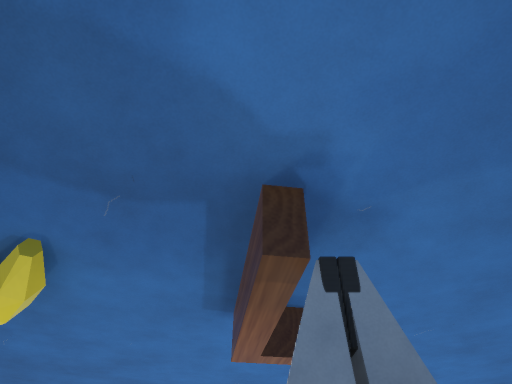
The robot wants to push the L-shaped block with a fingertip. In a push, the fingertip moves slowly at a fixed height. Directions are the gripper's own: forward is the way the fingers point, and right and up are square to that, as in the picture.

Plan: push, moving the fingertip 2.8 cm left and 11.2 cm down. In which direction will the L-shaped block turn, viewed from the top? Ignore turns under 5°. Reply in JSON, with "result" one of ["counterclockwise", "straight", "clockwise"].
{"result": "straight"}
